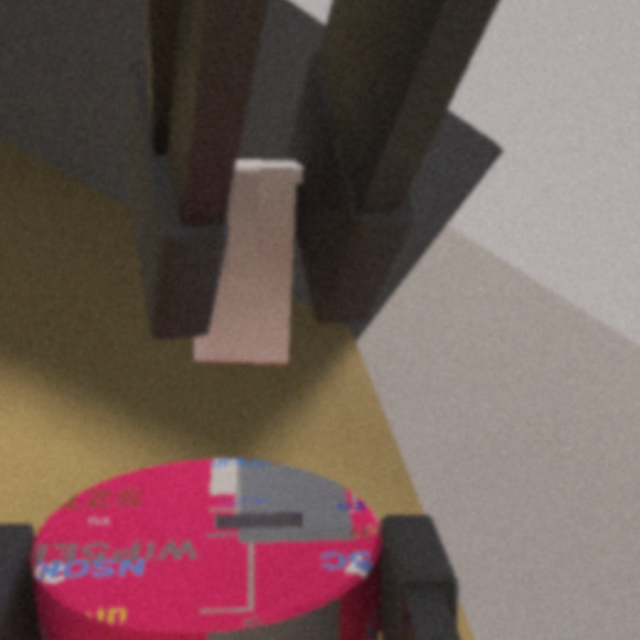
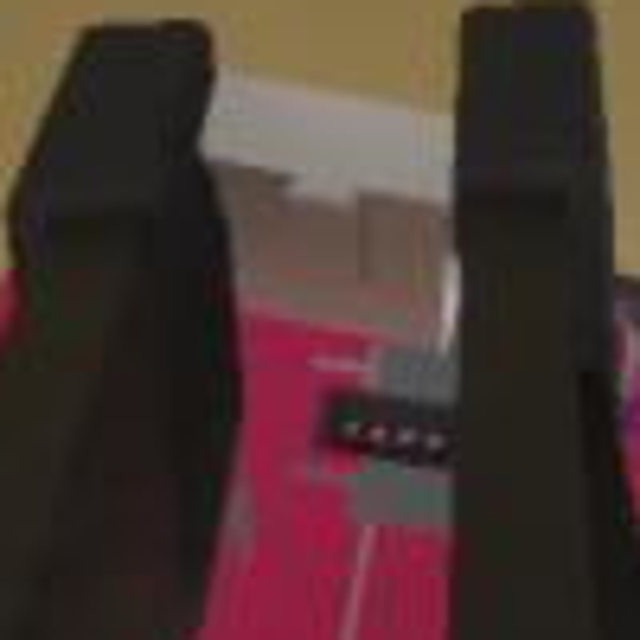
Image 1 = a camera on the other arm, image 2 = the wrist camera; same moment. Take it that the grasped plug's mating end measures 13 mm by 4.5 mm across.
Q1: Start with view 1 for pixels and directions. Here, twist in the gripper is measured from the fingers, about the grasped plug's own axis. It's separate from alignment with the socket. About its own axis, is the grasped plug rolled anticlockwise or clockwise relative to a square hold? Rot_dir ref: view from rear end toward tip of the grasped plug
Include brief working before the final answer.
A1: Across its tip, its midline runs from (195, 355) to (287, 359)
Square in the fingers, that would run from (195, 359) to (286, 355)
So it's rolled about 14° clockwise
So: clockwise

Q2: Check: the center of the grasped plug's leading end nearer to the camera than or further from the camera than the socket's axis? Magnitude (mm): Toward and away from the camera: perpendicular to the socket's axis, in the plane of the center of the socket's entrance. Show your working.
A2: View 1: tip at (241, 357), socket at (258, 520)
View 2: tip at (352, 298), socket at (405, 431)
Let g be the gap along the axis, d the offset away from view 1's camera, and s the offset to the right in view 1
s ≈ -1.6 mm
In view 1 it looks 22.9 mm out along the axis: 0.88 g + 0.47 d = 22.9
In view 2 it looks 8.6 mm out along the axis: 0.3 g + 0.88 d - 0.38 s = 8.6
Solving: g = 25.9 mm, d = 0.3 mm
So: further, 0.3 mm

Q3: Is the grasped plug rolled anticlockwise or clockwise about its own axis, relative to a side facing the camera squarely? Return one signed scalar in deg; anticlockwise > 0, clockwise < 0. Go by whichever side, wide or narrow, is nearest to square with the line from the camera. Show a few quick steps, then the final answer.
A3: Across its tip, its midline runs from (195, 355) to (287, 359)
Square to the camera, that would run from (195, 356) to (287, 358)
So it's rolled about 1° clockwise
So: -1

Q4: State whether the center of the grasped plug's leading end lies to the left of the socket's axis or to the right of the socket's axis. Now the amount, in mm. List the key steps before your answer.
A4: Tip at (241, 357), socket at (258, 520)
Gap along the axis ≈ 25.7 mm
Pushed straight in, it lands at (247, 519)
Its miss has a component of 11.0 px to the left
Scale that way ≈ 6.67 px/mm
Offset = 11.0 / 6.67 = 1.6 mm
So: left, 1.6 mm
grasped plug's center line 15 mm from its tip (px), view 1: (244, 252)
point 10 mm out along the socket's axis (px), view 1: (256, 459)
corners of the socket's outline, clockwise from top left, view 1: (214, 514), (301, 511), (303, 526), (213, 529)
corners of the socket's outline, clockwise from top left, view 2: (321, 383), (503, 413), (491, 479), (307, 448)
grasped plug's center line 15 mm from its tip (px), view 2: (344, 215)
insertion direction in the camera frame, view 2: [0.04, 0.51, 0.86]
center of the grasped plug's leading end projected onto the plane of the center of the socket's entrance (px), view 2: (383, 421)

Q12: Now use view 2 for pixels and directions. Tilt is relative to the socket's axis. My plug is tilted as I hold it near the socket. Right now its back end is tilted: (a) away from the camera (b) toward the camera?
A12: b
